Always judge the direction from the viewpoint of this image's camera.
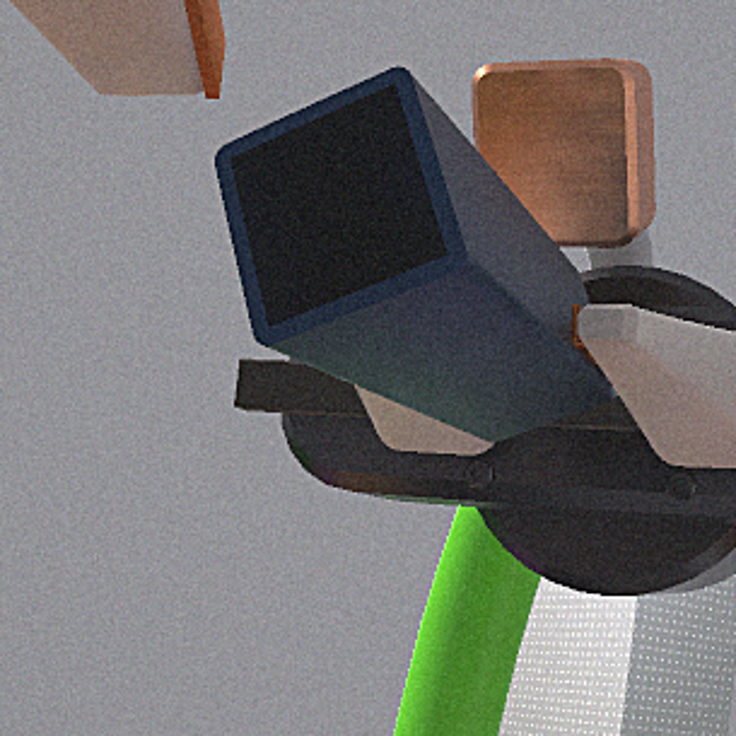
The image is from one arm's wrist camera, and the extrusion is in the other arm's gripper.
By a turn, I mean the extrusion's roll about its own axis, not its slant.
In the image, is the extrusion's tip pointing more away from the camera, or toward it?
Toward

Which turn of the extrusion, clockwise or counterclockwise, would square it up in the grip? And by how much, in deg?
22 degrees clockwise
